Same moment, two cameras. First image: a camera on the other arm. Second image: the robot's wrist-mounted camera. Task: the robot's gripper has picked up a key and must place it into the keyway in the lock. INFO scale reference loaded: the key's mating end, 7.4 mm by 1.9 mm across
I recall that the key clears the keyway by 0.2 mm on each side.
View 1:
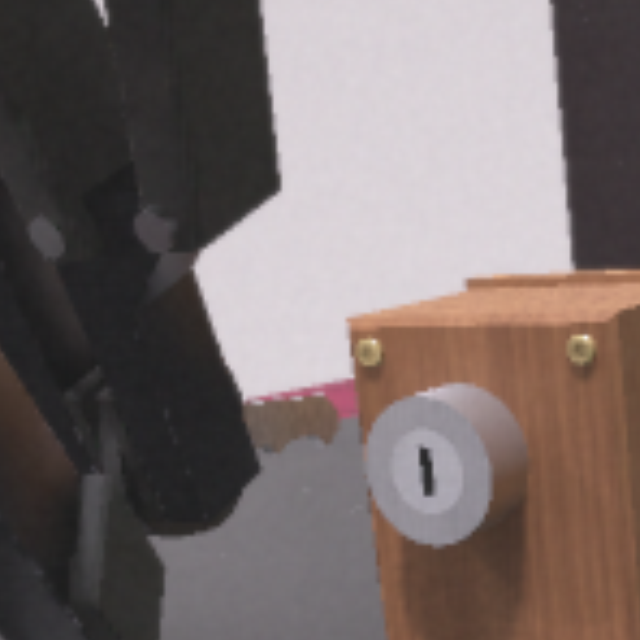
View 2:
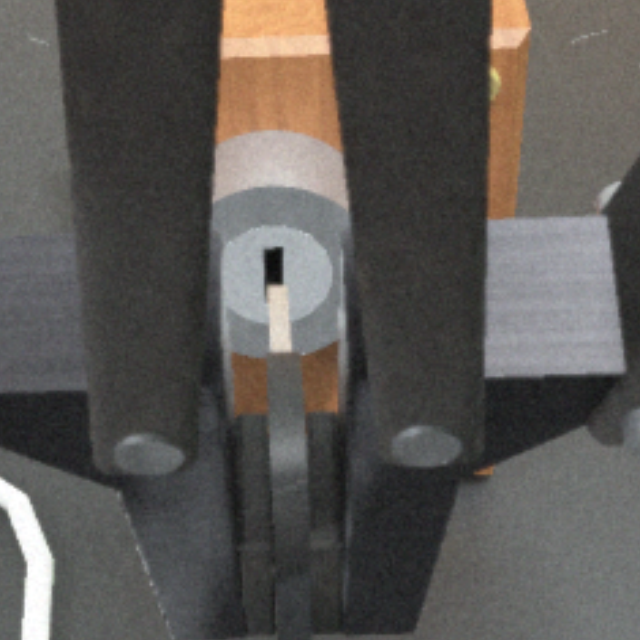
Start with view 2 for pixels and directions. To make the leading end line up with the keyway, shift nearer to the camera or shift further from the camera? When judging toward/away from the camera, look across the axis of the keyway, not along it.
Further
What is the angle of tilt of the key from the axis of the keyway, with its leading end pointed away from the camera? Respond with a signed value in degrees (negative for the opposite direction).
6
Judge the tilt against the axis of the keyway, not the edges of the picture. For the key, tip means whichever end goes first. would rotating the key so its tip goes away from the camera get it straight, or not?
no
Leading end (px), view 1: (334, 419)
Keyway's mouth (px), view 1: (427, 471)
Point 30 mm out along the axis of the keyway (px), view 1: (310, 516)
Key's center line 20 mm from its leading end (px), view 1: (244, 431)
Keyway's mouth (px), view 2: (273, 276)
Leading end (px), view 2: (277, 304)
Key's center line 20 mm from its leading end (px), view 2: (283, 415)
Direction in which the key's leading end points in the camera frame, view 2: [-0.02, -0.65, 0.76]
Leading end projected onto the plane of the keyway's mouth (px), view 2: (274, 182)
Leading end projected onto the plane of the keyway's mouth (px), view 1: (420, 393)
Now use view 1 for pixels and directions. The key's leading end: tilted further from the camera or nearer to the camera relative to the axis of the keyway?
Further
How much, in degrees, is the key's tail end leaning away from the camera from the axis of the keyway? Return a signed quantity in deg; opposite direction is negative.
-2
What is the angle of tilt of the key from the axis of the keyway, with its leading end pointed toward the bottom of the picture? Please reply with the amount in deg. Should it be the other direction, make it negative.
6
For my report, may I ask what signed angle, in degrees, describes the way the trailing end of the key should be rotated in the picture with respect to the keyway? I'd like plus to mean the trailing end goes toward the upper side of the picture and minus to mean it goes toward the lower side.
-6°
